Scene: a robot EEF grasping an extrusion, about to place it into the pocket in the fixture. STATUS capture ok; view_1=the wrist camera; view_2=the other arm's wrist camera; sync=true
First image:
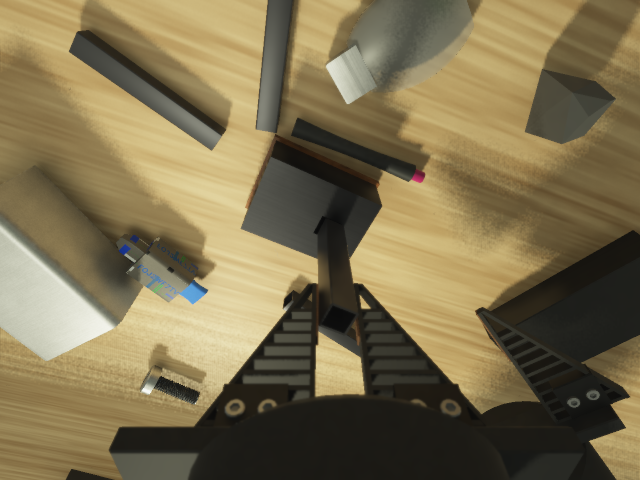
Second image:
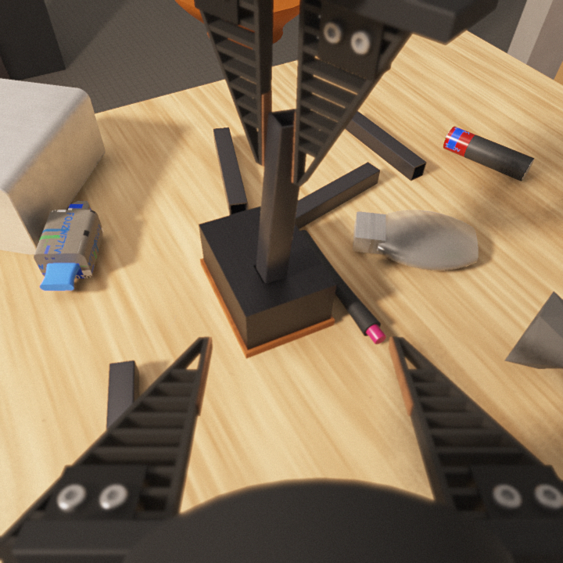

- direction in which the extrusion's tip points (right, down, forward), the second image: [-0.09, 0.68, 0.73]
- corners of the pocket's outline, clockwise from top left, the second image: (253,265), (275,258), (286,275), (263,283)
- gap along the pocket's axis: 0.7 mm
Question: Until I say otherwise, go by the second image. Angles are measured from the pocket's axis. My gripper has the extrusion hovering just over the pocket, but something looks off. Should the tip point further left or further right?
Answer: Further right.
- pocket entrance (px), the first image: (327,228)
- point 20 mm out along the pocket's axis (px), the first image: (328,251)
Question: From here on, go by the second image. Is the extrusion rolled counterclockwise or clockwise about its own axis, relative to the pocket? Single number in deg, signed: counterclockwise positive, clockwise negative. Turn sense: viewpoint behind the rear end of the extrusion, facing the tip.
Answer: -0.6
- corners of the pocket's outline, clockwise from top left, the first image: (322,215), (342,224), (332,240), (313,233)
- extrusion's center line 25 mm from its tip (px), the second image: (276,225)
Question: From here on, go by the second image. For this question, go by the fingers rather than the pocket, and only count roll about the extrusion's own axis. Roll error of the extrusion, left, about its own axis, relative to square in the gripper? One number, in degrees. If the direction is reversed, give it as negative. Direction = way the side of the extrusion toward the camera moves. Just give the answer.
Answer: 25.8
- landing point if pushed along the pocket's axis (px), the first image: (330,229)
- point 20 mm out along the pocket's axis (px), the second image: (270,236)
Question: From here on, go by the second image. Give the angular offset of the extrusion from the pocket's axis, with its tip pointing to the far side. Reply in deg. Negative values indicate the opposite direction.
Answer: -3.7
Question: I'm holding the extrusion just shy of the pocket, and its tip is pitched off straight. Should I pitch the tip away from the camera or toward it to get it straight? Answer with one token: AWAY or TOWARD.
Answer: AWAY
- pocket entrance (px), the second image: (269,270)
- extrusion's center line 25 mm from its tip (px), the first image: (332,255)
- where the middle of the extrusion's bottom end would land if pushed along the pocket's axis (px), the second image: (271,273)
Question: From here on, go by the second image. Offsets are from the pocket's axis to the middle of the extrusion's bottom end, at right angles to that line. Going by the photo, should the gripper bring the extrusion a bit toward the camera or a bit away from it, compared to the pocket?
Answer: A bit away from the camera, 1.5 mm.
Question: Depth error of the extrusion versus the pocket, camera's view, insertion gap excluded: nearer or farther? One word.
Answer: nearer
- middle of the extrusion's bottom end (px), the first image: (330,230)
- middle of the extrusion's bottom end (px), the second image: (271,272)
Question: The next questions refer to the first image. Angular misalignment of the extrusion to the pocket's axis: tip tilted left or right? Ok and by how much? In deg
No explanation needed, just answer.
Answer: 0.9 degrees left
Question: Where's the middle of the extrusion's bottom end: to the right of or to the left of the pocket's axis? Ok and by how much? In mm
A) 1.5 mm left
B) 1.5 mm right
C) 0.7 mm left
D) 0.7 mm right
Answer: B
